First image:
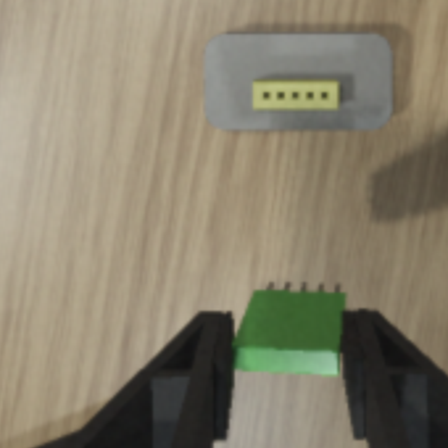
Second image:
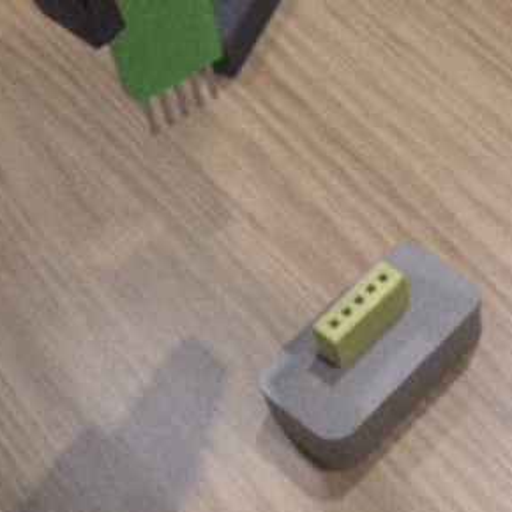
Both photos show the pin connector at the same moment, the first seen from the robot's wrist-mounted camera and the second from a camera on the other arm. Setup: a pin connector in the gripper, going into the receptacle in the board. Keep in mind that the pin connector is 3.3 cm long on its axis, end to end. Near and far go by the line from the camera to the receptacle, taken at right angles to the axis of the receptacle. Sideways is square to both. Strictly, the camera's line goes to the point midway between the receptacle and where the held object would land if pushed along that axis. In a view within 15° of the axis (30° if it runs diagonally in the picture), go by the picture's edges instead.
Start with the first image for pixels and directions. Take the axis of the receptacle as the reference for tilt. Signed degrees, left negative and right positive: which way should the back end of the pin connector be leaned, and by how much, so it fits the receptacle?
+8°

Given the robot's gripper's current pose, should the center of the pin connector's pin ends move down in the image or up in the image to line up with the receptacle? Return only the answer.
up

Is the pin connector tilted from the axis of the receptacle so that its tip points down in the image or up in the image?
up

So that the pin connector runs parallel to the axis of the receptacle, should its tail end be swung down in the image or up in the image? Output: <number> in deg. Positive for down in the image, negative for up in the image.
-5

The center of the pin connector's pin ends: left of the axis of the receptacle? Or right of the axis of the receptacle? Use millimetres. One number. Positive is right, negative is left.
1.2
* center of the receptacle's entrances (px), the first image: (295, 95)
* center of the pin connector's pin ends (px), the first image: (304, 284)
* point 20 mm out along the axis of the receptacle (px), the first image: (298, 104)
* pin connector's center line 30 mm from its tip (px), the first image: (286, 351)
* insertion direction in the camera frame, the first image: [0.01, -0.01, 1.00]
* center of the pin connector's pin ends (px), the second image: (186, 115)
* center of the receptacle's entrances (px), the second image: (358, 300)
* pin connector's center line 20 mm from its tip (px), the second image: (157, 13)
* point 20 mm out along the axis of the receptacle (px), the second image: (343, 235)
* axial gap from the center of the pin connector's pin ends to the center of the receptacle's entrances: 26.4 mm
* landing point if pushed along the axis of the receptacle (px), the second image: (223, 209)
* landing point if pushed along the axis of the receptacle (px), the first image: (300, 250)

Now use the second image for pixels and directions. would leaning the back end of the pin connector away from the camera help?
no
